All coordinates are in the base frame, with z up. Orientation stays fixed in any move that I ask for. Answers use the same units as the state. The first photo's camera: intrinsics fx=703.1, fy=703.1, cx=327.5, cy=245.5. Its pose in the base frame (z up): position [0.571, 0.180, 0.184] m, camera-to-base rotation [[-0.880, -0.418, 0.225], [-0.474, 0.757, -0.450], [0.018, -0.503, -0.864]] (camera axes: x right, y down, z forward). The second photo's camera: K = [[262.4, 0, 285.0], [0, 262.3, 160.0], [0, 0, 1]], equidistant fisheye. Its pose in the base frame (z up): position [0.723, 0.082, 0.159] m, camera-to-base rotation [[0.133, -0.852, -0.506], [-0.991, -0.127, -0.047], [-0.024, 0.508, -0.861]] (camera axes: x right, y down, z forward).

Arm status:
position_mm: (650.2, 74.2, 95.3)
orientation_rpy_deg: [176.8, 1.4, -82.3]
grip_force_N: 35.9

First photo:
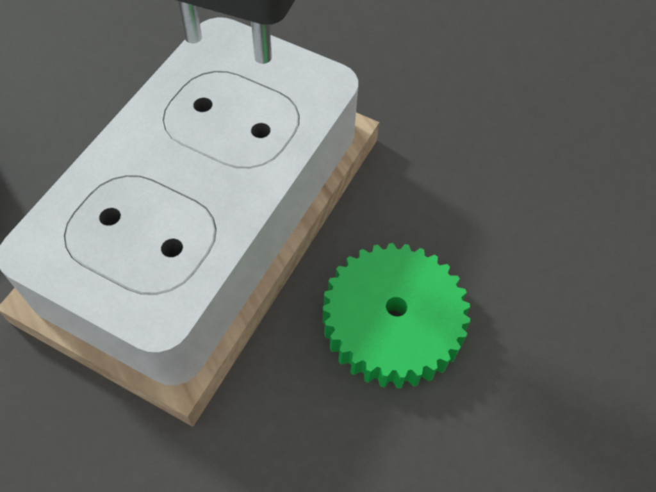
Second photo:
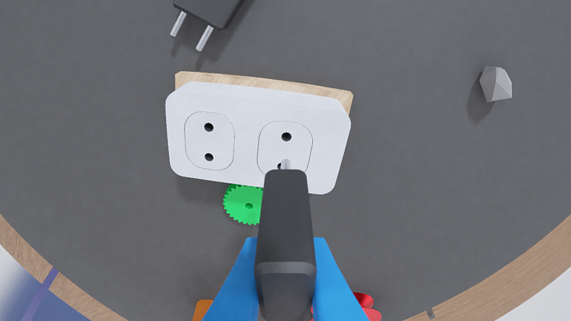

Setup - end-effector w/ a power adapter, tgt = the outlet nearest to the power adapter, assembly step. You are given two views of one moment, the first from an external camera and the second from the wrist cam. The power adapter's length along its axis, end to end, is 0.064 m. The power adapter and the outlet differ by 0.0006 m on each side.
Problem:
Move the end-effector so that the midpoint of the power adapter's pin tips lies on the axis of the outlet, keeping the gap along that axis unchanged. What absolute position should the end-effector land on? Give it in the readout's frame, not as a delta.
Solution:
(651.1, 75.9, 95.3)

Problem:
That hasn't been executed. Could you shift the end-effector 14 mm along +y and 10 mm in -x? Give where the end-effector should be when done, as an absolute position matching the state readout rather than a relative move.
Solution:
(640.2, 88.2, 95.3)
